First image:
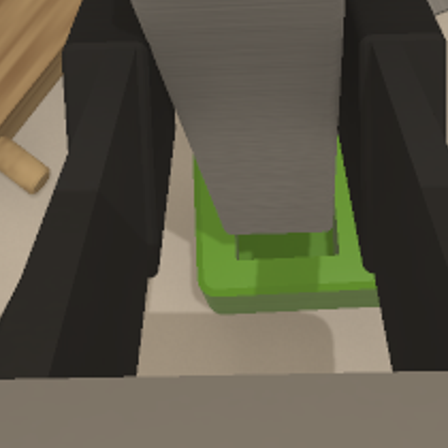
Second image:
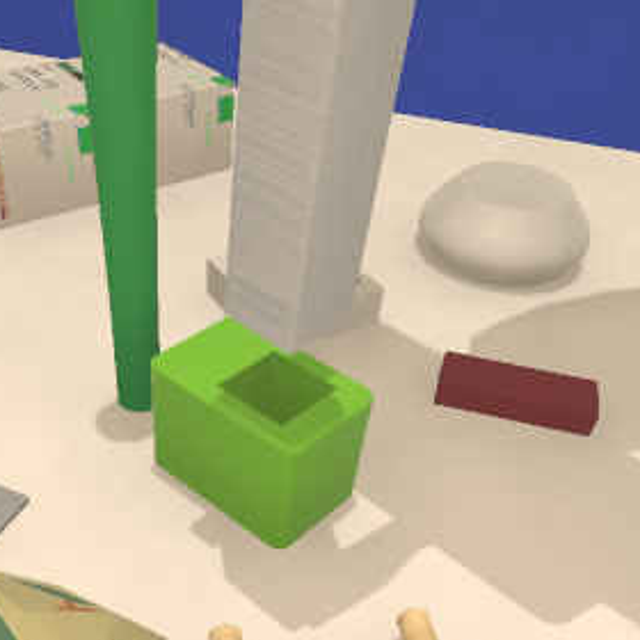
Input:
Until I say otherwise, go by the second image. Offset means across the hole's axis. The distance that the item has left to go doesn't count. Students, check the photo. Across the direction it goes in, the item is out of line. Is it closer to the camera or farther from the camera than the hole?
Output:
Closer
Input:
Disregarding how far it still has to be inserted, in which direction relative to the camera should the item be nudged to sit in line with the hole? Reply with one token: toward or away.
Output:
away
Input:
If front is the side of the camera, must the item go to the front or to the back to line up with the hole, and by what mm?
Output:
To the back, 1.9 mm.
